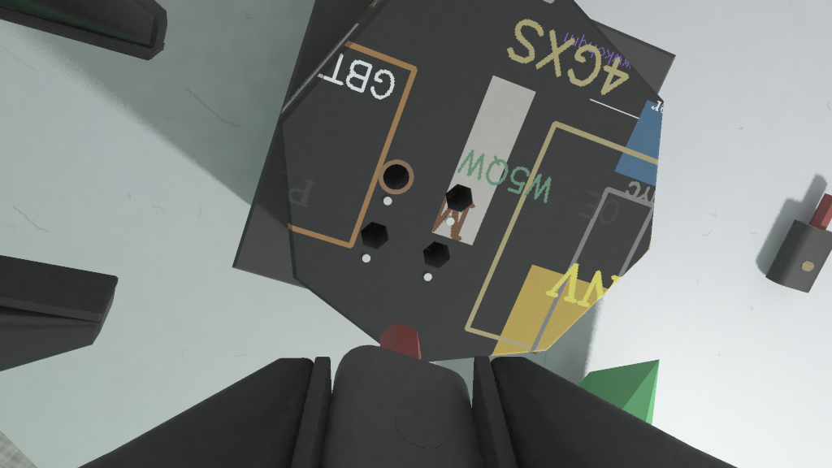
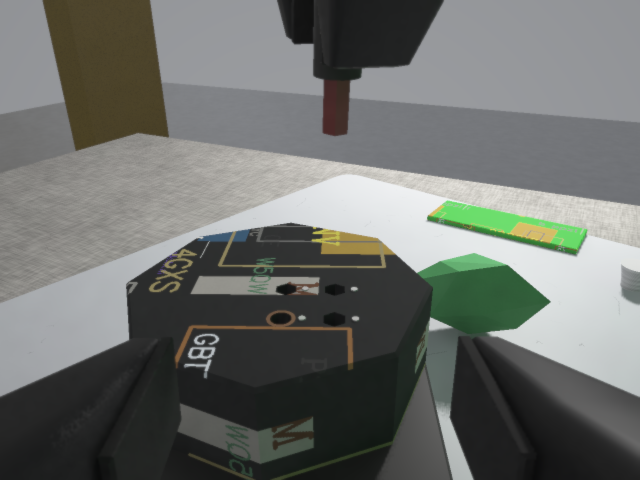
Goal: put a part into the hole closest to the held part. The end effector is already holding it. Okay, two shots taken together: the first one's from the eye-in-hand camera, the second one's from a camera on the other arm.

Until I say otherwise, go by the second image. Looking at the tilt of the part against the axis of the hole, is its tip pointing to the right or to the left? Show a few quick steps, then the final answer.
Tip at x=335, y=131
10 mm back along its center line: x=336, y=89
If it were straight, that would be at x=335, y=88
The difference has a component of 1.5 px to the right
At about 4.39 px/mm, that's 1.5 / 4.39 = 0.3 mm
Its back end leans asin(0.3 / 10) = 2° that way, so its tip points to the left
Answer: Left

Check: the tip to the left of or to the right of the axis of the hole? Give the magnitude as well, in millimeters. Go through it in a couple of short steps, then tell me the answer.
Tip at x=335, y=131, hole at x=334, y=319
Gap along the axis ≈ 53.3 mm
Pushed straight in, it lands at x=334, y=319
Its miss has a component of 0.1 px to the right
Scale that way ≈ 3.54 px/mm
Offset = 0.1 / 3.54 = 0.0 mm
Answer: 0.0 mm

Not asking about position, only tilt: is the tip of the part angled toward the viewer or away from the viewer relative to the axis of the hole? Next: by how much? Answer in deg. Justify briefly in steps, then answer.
If it were straight, the part would be seen about 76° from end-on
It's seen about 71° from end-on
Its back end leans 76 - 71 = 5° toward the viewer, so its tip points away from the viewer
Answer: 5° away
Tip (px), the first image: x=400, y=340
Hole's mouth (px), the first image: x=374, y=235
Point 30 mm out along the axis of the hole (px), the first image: x=386, y=284
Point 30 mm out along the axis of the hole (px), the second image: x=334, y=221
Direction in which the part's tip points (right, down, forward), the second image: [-0.02, 0.86, 0.52]
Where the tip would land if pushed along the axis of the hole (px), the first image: x=374, y=235
